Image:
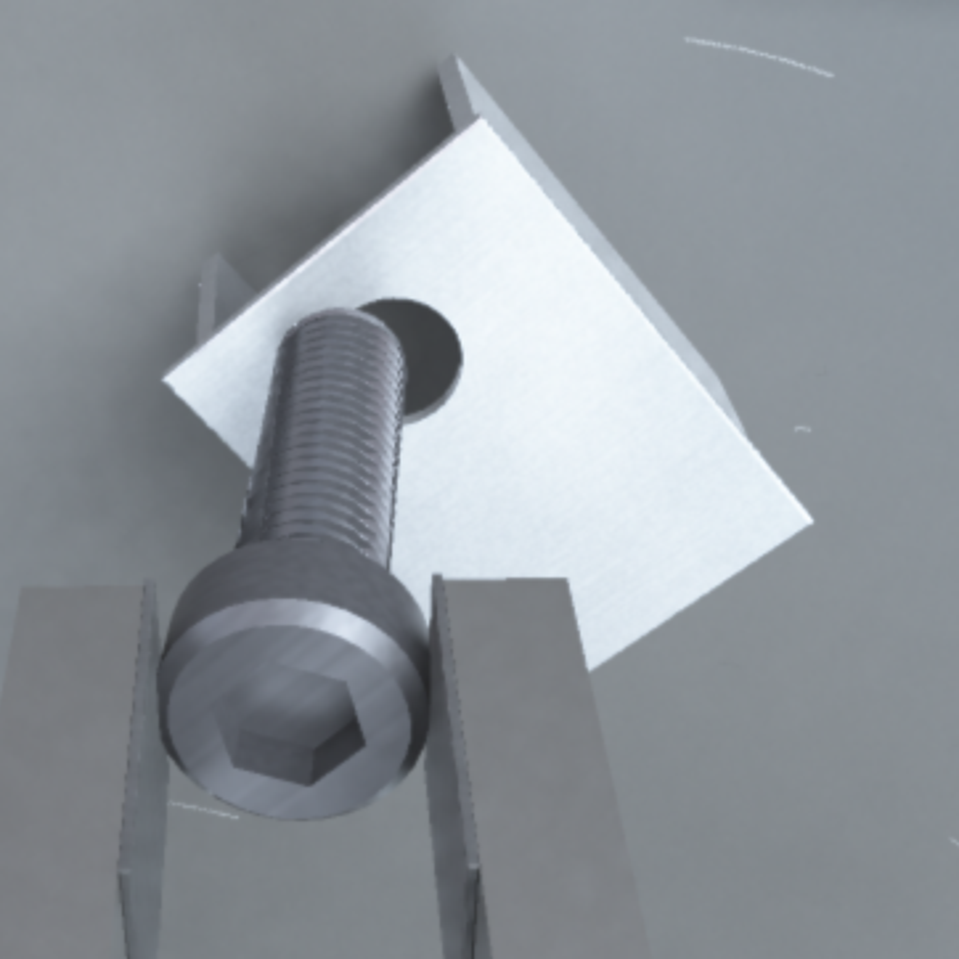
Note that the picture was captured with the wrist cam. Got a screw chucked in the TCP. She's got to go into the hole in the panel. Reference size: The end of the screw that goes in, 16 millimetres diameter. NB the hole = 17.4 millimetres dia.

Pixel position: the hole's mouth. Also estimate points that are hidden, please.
(392, 363)
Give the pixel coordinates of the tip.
(341, 365)
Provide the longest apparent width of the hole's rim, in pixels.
142 px
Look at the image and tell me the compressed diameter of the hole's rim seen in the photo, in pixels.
128 px
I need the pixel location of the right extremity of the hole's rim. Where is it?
(463, 354)
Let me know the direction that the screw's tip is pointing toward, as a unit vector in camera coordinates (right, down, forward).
[0.10, -0.56, 0.82]
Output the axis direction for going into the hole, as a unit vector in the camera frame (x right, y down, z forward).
[0.00, -0.54, 0.84]
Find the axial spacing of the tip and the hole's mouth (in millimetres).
5.1 mm
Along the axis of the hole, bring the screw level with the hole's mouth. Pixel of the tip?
(339, 347)
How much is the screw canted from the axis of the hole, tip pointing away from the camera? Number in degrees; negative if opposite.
-1
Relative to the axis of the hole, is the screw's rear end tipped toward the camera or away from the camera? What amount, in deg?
Away, 1°
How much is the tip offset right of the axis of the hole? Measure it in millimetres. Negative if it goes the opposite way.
-6.2
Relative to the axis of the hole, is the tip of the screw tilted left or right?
Right
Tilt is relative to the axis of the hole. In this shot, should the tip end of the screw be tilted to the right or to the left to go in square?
It should be tilted to the left.
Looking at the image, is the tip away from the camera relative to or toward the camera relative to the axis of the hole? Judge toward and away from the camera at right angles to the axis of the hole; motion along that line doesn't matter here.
Toward
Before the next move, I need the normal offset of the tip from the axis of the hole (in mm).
6.9 mm
